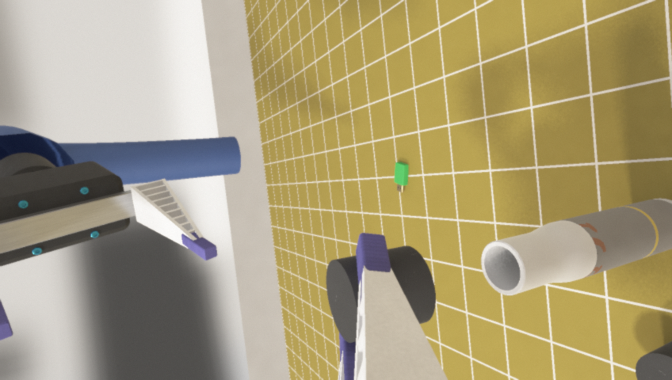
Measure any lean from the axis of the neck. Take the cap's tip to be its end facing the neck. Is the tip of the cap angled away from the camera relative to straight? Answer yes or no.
no
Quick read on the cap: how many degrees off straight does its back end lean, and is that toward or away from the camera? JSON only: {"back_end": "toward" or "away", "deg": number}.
{"back_end": "away", "deg": 6}
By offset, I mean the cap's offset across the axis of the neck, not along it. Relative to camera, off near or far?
Near
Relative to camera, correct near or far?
Far
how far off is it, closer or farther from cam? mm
closer, 3.4 mm
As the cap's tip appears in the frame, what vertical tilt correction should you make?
Tip tilted up
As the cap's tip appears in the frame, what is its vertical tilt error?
Tip tilted down
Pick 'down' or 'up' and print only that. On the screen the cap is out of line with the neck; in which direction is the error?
up
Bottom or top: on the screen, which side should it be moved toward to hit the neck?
bottom
